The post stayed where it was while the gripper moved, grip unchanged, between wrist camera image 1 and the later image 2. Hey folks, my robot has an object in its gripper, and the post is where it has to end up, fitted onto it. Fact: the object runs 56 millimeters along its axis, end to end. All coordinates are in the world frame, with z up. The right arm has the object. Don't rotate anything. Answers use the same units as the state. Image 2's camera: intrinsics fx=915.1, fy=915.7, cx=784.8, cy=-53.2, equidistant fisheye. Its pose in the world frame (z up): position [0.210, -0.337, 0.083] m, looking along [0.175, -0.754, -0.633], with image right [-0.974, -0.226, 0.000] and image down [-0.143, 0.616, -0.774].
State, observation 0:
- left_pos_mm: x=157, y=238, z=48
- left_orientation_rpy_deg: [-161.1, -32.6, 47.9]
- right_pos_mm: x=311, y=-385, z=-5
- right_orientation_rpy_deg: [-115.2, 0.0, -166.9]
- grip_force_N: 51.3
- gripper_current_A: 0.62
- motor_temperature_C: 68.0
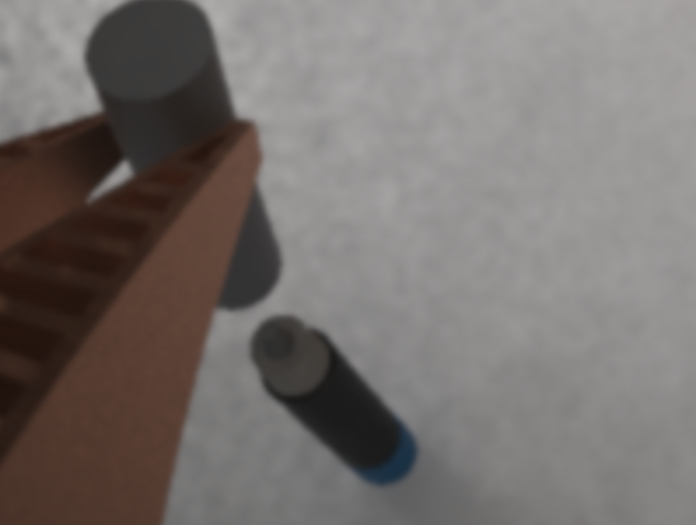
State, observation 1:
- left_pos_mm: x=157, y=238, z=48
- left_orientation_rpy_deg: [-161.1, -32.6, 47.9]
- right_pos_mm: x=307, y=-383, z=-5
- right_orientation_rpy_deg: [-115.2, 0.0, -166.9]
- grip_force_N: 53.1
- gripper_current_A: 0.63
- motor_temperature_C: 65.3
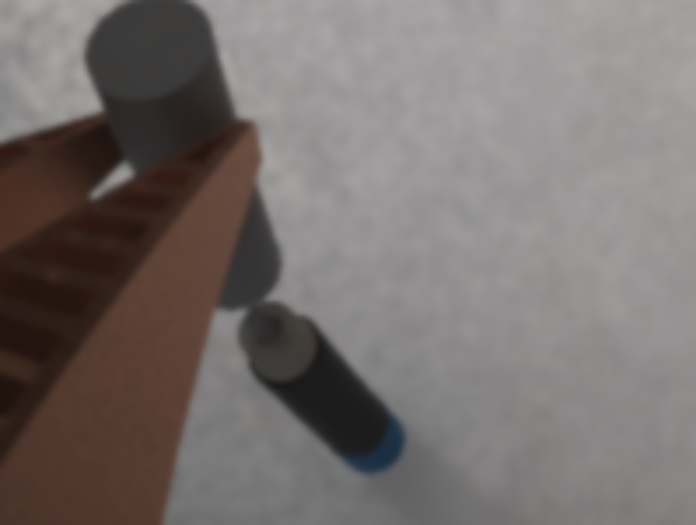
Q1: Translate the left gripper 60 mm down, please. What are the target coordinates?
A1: x=157, y=238, z=-12
